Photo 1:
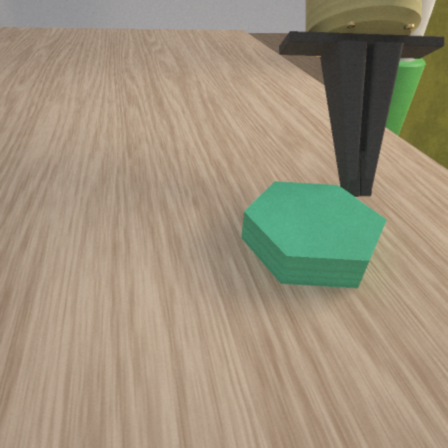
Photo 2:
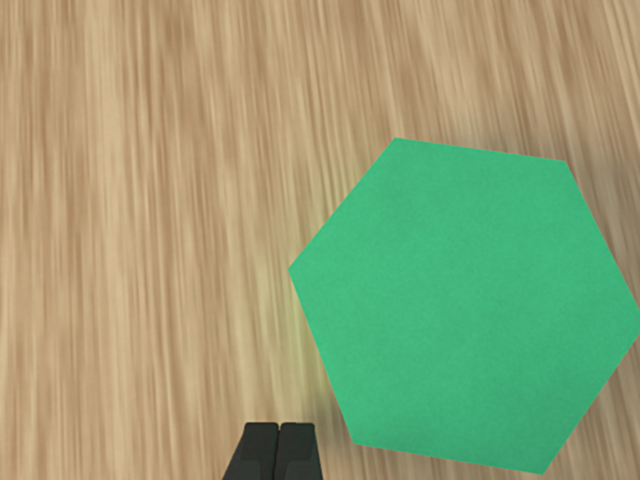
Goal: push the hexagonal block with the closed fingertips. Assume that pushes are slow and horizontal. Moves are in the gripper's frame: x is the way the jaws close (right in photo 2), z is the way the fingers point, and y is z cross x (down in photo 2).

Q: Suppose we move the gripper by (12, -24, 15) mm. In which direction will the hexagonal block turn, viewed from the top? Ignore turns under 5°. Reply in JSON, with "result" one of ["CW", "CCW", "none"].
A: {"result": "CW"}

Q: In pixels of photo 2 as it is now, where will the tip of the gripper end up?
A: (335, 313)

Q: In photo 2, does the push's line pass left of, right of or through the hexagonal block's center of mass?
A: Left of it
